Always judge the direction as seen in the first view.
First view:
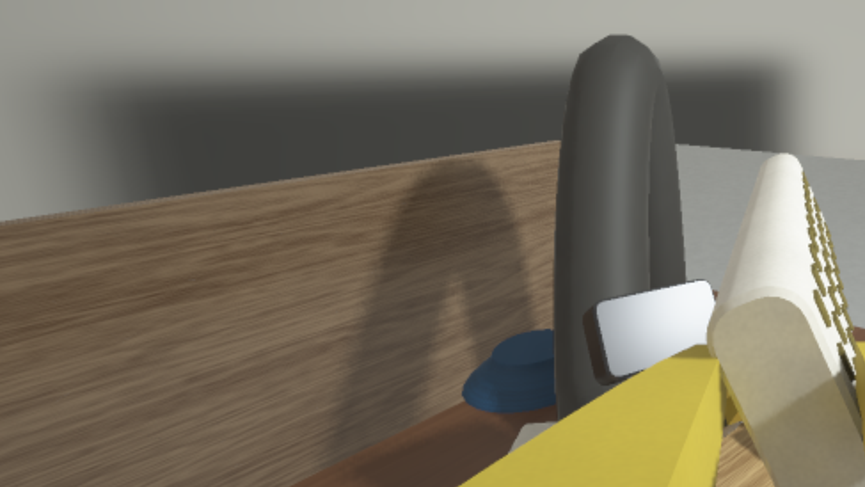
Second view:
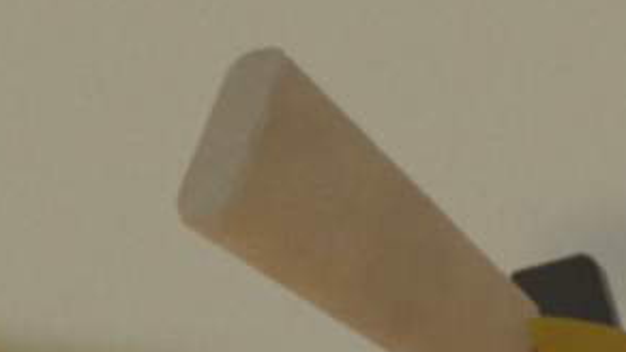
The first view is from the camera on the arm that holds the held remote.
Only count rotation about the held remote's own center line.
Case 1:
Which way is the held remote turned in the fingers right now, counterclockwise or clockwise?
counterclockwise
